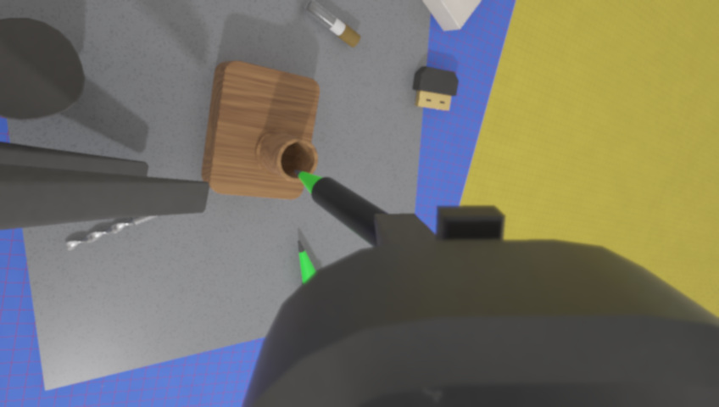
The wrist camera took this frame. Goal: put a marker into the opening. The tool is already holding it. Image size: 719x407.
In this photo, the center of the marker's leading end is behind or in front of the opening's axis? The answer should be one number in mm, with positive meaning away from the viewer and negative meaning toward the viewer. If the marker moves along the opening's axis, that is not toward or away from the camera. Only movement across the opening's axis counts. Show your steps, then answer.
Leading end at (295, 171), opening at (298, 160)
Gap along the axis ≈ 8.5 mm
Pushed straight in, it lands at (289, 168)
Its miss has a component of 4.6 px toward the viewer
Scale that way ≈ 1.61 px/mm
Offset = 4.6 / 1.61 = 2.9 mm
Answer: -2.9
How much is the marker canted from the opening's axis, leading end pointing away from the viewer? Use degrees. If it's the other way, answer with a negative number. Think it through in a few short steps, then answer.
Leading end at (295, 171)
50 mm back along its center line: (339, 201)
If it were straight, that would be at (338, 190)
The difference has a component of 5.4 px away from the viewer
At about 1.83 px/mm, that's 5.4 / 1.83 = 3.0 mm
Its rear end leans asin(3.0 / 50) = 3° that way, so its leading end points toward the viewer
Answer: -3
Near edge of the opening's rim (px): (282, 153)
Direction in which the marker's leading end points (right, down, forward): [-0.52, -0.34, 0.79]
